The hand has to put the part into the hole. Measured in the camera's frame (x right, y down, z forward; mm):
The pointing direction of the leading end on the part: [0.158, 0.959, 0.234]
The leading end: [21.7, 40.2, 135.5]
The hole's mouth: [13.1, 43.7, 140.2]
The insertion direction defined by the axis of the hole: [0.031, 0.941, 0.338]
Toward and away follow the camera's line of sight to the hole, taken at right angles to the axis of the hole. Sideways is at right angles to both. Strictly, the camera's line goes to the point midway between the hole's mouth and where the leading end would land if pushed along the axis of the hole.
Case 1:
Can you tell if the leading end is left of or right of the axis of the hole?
right
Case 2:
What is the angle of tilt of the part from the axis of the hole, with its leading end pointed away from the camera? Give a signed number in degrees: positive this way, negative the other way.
-5
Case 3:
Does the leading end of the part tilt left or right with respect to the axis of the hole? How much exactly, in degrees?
8° right
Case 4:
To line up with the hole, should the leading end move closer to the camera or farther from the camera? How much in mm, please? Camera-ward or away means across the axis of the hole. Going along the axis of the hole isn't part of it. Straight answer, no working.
2.0 mm farther
